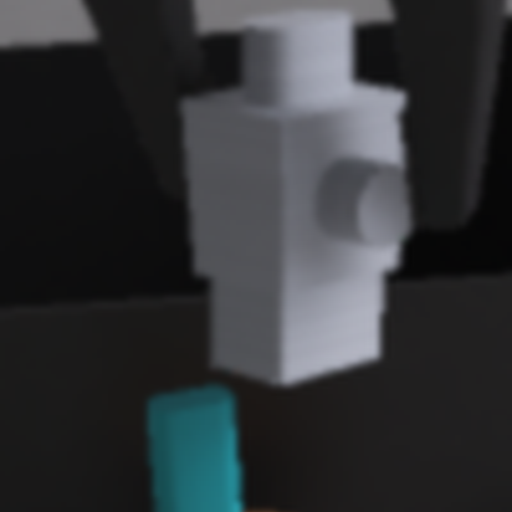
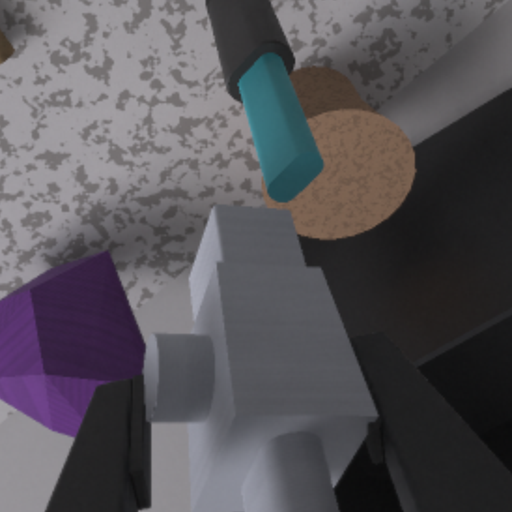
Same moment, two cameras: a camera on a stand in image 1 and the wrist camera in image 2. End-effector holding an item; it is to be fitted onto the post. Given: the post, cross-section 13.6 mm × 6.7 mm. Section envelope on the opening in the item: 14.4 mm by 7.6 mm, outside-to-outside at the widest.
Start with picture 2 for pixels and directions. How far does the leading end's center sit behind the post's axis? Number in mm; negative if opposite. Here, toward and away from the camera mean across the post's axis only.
10
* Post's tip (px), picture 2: [295, 177]
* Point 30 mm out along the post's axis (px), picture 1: [176, 224]
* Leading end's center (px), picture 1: [296, 361]
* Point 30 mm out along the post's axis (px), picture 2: [332, 288]
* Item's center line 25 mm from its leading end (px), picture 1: [296, 208]
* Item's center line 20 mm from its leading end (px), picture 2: [255, 333]
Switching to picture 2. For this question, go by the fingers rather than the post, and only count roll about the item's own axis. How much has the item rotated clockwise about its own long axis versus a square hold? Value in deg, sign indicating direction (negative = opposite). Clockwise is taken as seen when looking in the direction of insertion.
20
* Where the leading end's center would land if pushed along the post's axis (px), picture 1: [297, 381]
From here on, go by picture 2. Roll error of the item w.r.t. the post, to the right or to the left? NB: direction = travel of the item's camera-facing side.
Left
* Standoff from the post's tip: 4 mm
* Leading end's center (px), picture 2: [238, 245]
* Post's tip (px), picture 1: [189, 399]
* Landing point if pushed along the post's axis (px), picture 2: [236, 233]
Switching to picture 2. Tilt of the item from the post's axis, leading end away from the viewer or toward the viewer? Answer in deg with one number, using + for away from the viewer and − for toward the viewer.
-8
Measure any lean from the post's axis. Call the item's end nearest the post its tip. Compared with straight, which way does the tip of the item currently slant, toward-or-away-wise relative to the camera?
Toward the camera
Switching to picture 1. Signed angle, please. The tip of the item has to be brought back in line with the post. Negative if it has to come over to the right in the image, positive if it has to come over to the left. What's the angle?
-4°
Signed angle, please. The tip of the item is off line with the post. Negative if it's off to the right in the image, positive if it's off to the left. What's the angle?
4°
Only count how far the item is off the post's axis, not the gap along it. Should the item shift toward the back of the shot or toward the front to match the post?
Toward the front
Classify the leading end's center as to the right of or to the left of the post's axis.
Right
